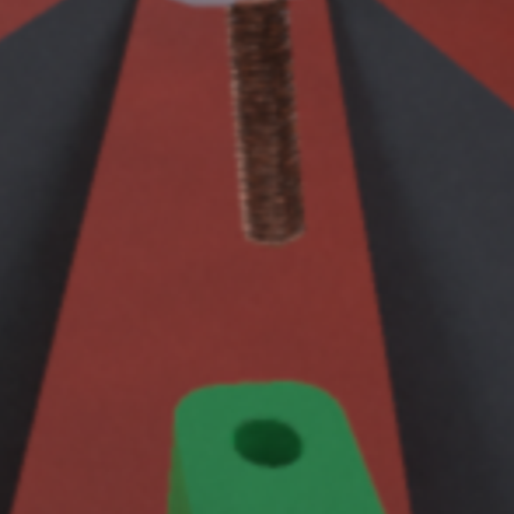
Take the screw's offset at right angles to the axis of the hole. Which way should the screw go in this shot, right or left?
It should go right.
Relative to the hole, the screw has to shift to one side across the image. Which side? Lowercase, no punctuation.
right
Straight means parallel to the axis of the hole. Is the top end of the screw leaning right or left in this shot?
Left.
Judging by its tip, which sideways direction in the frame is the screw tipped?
Right
